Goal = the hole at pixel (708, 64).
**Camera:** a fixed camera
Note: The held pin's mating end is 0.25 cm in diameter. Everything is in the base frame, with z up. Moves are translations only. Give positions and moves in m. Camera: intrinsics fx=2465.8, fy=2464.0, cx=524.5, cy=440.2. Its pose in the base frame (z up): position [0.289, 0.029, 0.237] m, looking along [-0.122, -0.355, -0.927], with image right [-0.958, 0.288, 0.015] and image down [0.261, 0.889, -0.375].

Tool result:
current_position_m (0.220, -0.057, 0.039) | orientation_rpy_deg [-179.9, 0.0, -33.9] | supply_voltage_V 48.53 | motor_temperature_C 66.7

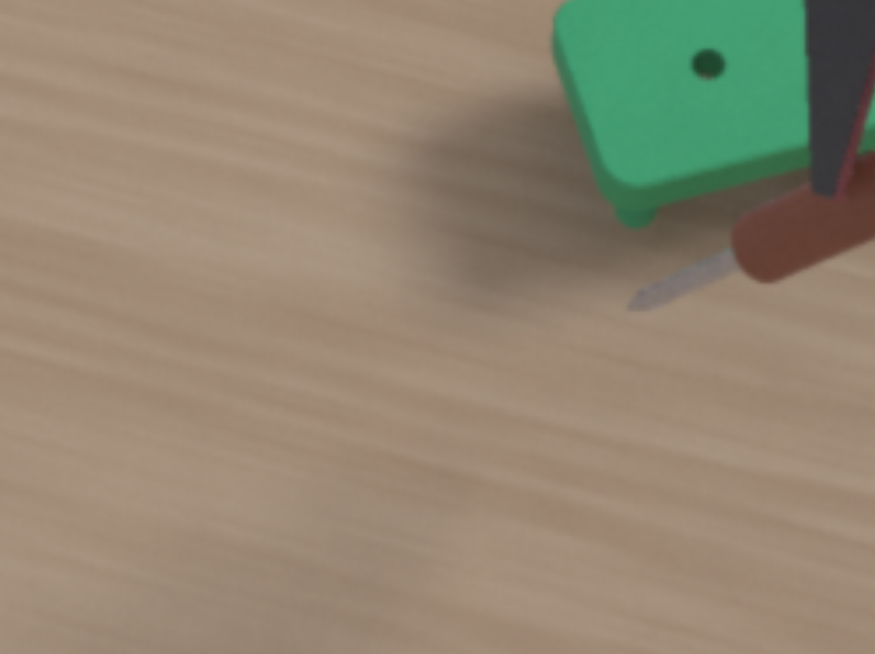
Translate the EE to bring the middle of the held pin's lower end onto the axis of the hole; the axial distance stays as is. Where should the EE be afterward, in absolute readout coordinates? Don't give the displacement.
(0.202, -0.084, 0.039)
